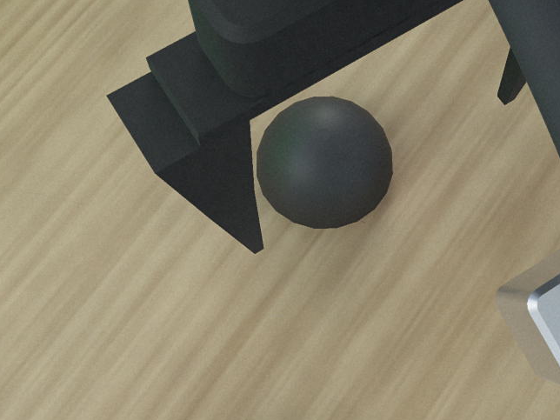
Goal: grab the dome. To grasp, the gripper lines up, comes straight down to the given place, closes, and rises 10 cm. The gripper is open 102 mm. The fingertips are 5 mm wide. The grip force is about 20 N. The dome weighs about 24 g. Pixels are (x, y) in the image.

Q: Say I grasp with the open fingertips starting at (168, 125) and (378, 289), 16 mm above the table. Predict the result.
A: The fingers miss it, and close on air.
